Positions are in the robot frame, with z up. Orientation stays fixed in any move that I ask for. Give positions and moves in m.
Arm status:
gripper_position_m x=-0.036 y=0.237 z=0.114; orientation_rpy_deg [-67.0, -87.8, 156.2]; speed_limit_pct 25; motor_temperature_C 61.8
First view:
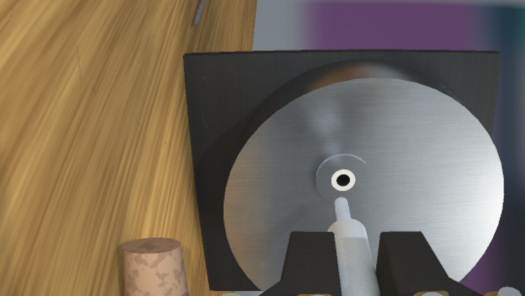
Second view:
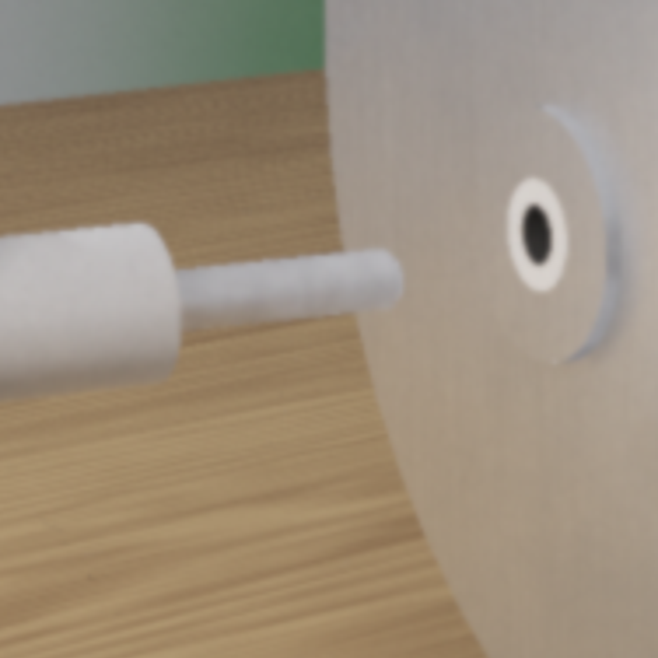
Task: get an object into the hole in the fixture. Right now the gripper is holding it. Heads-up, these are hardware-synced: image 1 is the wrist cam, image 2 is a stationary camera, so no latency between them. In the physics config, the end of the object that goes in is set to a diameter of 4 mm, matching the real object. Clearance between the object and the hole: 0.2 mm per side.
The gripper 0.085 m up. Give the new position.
x=-0.036 y=0.237 z=0.199
